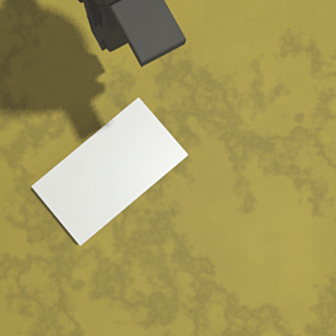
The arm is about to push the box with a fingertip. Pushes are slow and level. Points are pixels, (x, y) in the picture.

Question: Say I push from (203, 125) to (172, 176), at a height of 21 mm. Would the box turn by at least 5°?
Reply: Yes
